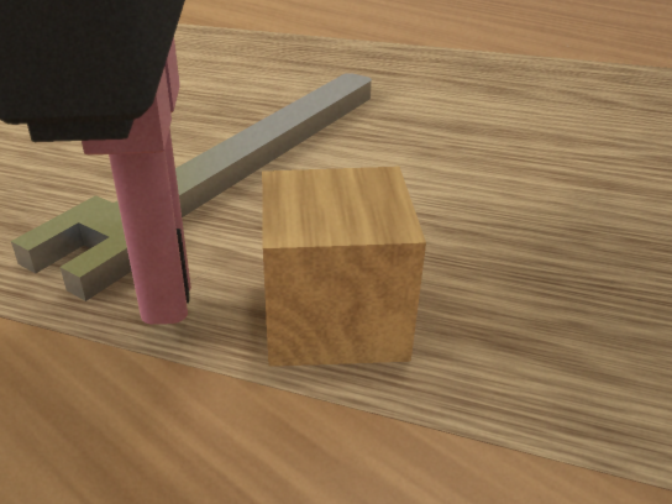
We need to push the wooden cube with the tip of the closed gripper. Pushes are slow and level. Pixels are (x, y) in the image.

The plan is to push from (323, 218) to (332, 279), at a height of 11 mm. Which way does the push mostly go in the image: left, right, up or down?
down

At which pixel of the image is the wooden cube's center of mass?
(335, 264)

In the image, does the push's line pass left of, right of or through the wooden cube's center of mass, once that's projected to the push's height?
Through it

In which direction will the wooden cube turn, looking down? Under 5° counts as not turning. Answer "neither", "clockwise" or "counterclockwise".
neither
